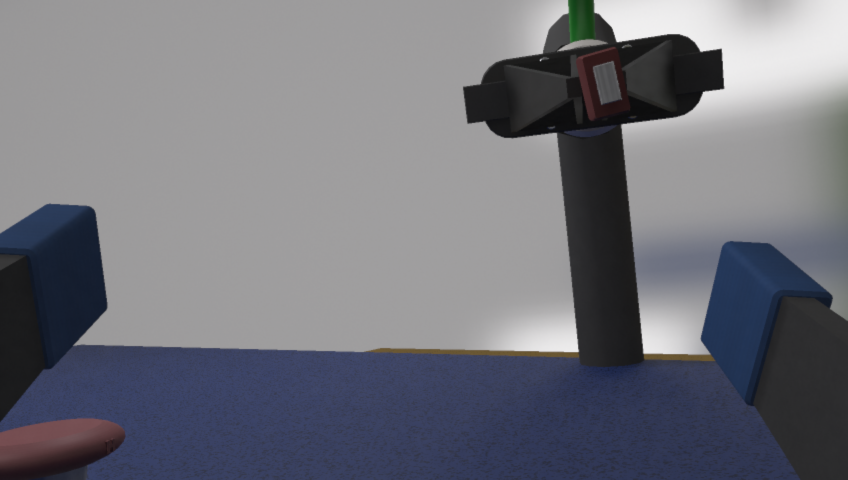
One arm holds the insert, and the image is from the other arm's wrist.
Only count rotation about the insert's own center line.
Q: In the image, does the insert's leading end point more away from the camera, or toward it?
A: Toward
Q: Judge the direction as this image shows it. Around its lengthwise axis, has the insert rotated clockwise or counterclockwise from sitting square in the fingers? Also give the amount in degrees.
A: 7 degrees counterclockwise
